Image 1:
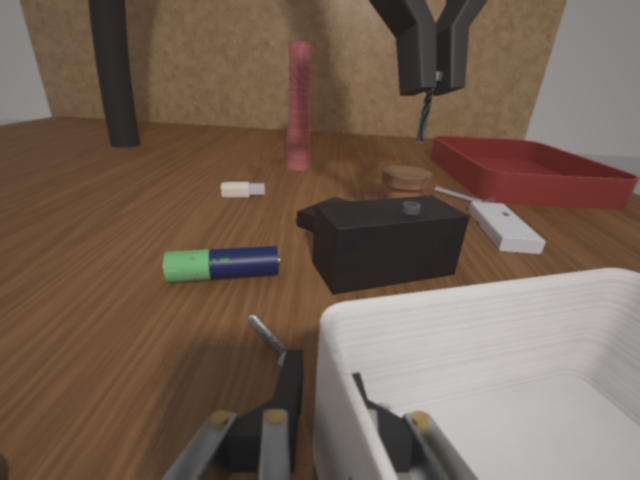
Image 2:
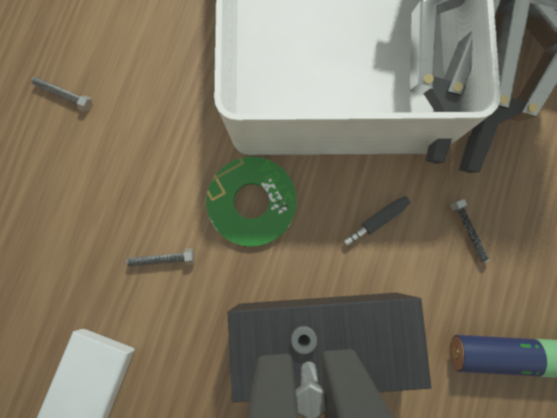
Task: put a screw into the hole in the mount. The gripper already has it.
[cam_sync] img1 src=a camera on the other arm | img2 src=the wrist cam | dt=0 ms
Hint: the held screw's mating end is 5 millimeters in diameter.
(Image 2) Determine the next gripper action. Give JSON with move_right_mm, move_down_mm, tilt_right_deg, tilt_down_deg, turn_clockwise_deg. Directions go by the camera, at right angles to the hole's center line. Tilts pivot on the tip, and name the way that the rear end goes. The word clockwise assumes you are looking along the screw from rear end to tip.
{"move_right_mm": -0.2, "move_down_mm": -3.0, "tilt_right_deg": 2, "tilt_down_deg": 0, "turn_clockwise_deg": 0}
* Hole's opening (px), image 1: (411, 204)
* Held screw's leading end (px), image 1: (419, 141)
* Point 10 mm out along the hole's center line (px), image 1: (414, 188)
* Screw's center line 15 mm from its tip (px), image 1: (425, 113)
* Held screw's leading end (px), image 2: (308, 369)
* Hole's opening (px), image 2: (304, 340)
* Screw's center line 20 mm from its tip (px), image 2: (309, 385)
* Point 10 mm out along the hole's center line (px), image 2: (305, 345)
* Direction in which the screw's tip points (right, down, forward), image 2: [0.04, 0.14, 0.99]
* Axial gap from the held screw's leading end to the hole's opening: 36.4 mm
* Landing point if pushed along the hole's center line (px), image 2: (304, 348)
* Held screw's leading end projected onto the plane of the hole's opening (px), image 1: (409, 202)
